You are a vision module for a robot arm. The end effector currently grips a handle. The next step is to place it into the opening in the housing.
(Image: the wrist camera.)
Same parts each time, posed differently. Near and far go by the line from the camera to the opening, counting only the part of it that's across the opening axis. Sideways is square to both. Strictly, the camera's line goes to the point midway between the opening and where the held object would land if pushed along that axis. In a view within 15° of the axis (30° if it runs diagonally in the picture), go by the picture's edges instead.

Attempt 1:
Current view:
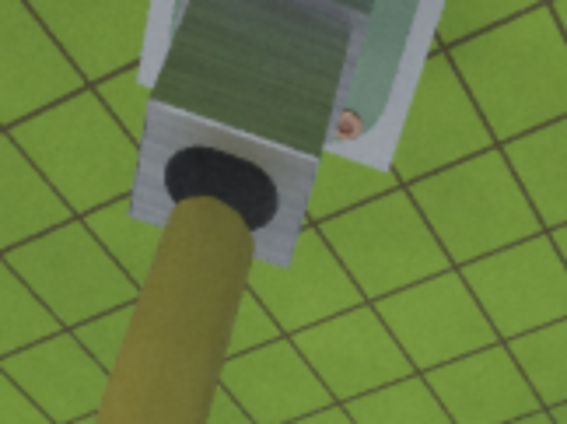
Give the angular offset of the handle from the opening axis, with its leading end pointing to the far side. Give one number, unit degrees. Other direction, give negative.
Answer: 2

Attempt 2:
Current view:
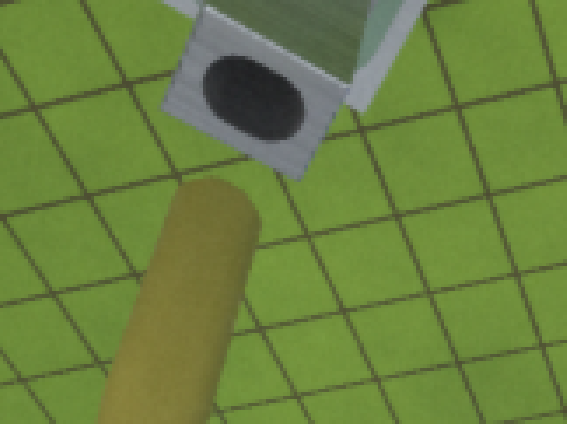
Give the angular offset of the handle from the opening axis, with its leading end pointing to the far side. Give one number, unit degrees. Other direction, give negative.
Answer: 0

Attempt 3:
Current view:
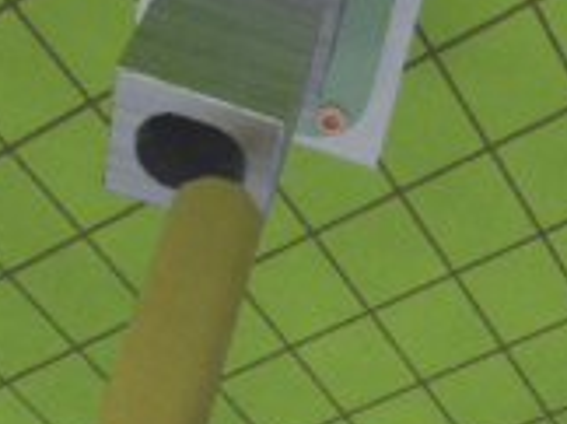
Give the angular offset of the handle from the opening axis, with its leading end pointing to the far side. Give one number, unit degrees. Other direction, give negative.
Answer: -2

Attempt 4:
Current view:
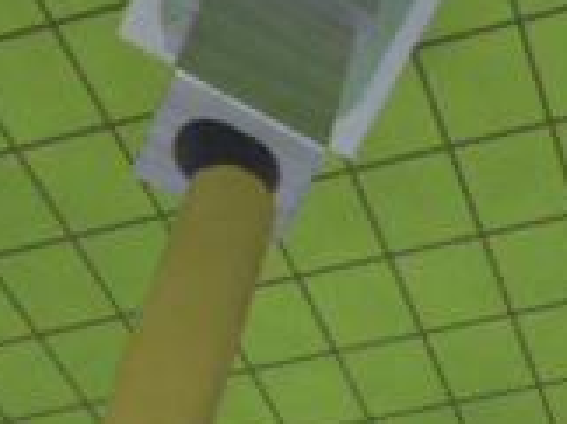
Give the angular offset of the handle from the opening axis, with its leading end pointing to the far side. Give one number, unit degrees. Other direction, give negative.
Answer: -2

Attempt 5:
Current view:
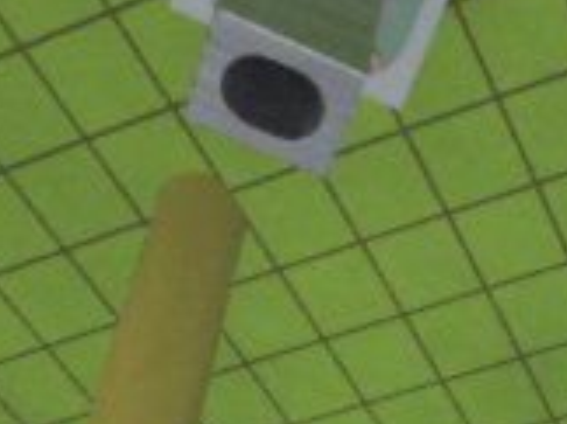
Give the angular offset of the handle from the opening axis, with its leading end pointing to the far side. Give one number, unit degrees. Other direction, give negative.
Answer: 0

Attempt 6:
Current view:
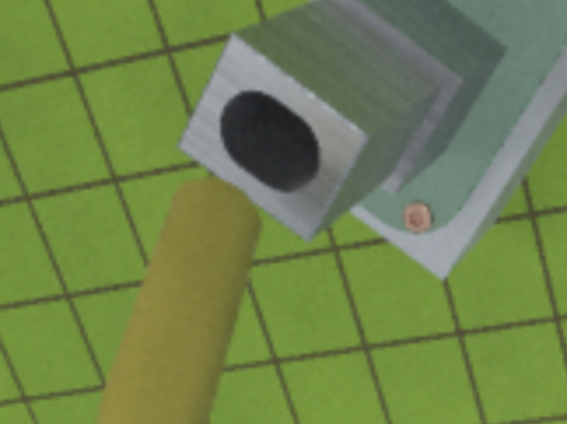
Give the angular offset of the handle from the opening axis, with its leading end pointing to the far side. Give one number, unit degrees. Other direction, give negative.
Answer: 0

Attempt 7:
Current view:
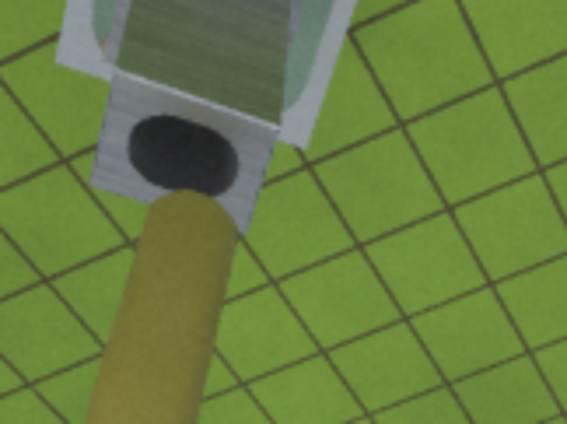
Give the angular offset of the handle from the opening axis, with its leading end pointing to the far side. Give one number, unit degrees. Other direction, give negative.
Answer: 0

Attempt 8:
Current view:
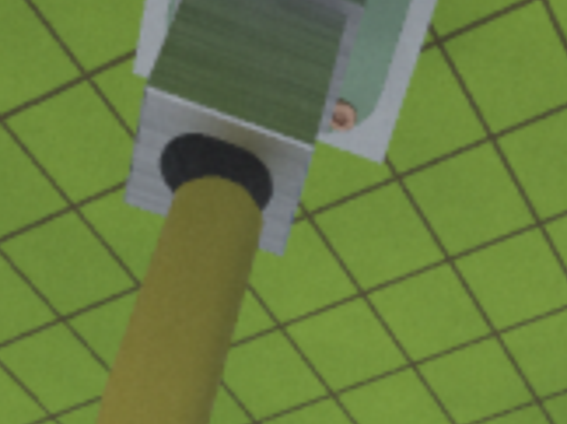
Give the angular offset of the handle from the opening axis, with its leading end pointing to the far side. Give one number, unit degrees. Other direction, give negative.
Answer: 0
